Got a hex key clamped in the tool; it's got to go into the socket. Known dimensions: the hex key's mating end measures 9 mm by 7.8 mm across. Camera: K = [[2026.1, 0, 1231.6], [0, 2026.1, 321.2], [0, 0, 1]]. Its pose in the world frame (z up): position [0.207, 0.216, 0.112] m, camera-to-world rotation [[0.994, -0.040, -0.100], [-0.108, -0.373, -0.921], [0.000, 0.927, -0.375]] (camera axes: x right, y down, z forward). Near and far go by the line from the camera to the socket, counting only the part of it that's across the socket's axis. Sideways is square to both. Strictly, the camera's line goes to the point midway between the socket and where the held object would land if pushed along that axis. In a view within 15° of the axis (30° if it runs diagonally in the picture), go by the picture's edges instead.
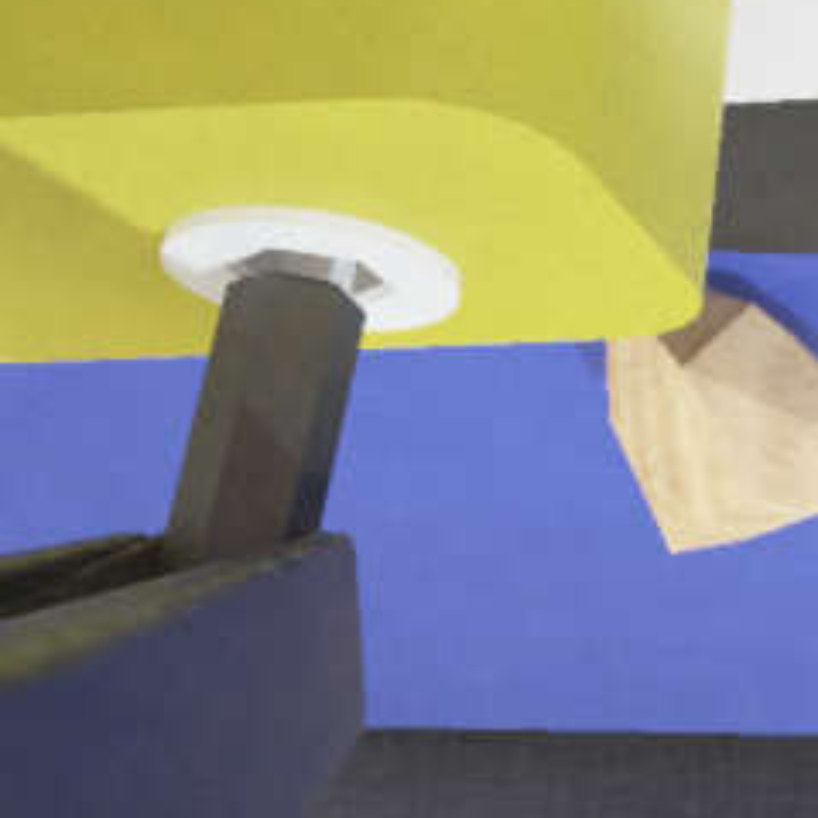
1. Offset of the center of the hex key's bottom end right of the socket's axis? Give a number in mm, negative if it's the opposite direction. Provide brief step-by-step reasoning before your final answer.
Tip at (299, 292), socket at (313, 279)
Gap along the axis ≈ 1.4 mm
Pushed straight in, it lands at (303, 272)
Its miss has a component of 11.0 px left
Scale that way ≈ 15.89 px/mm
Offset = 11.0 / 15.89 = 0.7 mm
=> -0.7
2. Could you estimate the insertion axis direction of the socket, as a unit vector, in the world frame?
[0.00, 0.00, -1.00]
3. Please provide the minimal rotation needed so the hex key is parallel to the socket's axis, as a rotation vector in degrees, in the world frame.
[0, 3, 0]
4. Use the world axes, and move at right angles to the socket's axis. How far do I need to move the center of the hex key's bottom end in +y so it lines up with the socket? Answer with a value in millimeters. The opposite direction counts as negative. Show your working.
Move right ≈ 0.7 mm, along [0.84, -0.54, 0.00]
Move away from the camera ≈ 1.0 mm, along [-0.54, -0.84, 0.00]
y: 0.7 × -0.54 + 1.0 × -0.84 = -1.2 mm
=> -1.2
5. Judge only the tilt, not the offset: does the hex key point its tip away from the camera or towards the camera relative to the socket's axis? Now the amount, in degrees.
1° towards
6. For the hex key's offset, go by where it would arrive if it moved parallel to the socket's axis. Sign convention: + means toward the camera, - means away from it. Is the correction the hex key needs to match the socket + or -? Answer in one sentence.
The correction is -.
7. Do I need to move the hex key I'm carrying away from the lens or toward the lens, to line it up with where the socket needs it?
I need to move it away from the lens.
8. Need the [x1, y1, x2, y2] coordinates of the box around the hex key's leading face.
[241, 271, 356, 312]
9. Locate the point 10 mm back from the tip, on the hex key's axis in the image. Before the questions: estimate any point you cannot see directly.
(267, 430)
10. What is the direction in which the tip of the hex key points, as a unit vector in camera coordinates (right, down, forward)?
[0.05, -0.93, 0.37]
